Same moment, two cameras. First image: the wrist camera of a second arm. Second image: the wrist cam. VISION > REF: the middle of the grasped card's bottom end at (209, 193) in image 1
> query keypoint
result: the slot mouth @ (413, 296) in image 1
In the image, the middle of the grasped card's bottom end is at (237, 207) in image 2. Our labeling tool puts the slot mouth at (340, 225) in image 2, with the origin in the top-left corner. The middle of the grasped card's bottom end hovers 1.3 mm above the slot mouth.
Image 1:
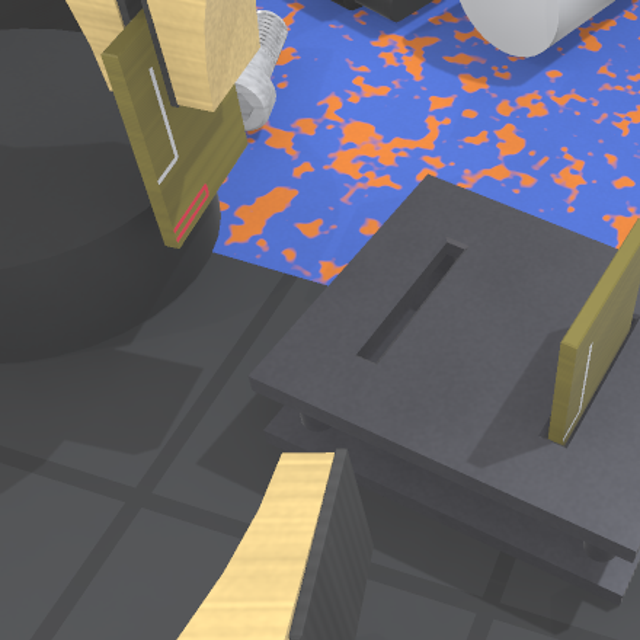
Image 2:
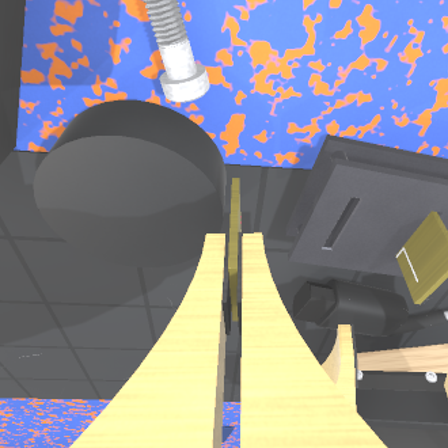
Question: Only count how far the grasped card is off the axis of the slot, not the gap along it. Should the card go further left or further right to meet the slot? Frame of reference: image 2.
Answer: right

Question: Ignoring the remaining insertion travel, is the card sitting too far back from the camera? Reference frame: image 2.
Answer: No.

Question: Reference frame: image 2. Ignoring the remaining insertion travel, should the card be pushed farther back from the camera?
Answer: Yes.

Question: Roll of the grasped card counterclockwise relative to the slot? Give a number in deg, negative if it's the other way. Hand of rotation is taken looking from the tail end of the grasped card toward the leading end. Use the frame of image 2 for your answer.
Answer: 14

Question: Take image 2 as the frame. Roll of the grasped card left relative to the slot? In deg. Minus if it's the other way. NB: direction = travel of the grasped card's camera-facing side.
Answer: 14

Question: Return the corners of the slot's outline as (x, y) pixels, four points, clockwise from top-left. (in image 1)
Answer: (446, 239), (464, 246), (375, 361), (355, 352)

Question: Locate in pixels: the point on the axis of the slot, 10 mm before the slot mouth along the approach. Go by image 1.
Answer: (410, 247)

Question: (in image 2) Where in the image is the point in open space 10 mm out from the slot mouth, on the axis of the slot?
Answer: (347, 248)

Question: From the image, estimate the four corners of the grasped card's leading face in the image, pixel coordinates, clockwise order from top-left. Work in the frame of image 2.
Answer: (232, 177), (239, 177), (241, 232), (235, 232)

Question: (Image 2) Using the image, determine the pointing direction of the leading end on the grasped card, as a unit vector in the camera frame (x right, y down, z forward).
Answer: [-0.02, -0.67, 0.74]

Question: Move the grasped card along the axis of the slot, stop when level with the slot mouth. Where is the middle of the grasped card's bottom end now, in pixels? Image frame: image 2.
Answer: (237, 204)

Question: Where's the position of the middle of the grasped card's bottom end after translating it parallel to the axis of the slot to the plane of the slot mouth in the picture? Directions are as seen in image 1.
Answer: (210, 199)
